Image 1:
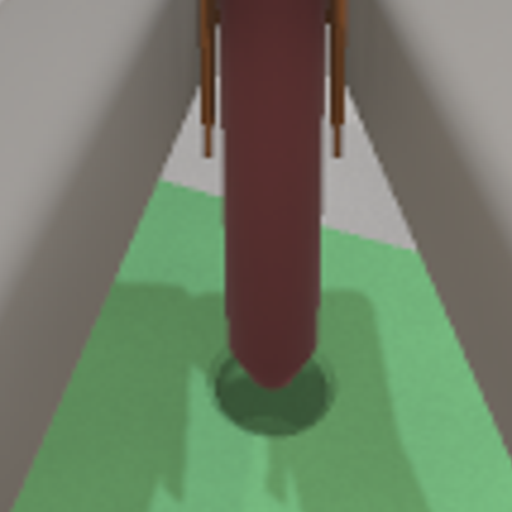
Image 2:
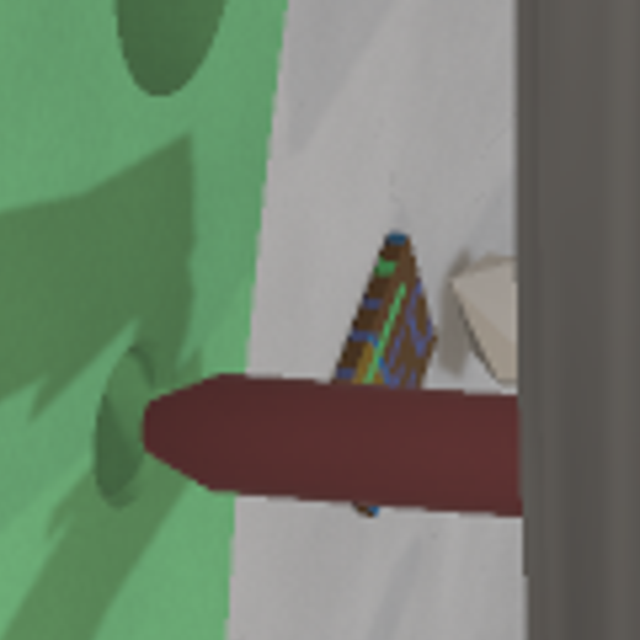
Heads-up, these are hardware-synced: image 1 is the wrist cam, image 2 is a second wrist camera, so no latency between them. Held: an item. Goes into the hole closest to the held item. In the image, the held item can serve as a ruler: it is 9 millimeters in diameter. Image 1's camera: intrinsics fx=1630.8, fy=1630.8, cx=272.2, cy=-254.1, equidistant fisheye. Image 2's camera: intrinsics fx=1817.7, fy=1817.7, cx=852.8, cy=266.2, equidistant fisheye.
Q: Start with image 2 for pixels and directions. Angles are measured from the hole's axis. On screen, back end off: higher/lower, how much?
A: Higher, 7°

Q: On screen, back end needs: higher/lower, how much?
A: Lower, 7°

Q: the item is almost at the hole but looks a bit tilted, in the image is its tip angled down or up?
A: its tip is angled down.

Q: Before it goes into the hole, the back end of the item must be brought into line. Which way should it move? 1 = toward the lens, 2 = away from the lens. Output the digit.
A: 1

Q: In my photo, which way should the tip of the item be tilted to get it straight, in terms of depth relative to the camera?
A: Away from the camera

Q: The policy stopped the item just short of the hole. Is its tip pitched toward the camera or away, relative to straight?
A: Its tip is pitched toward the camera.
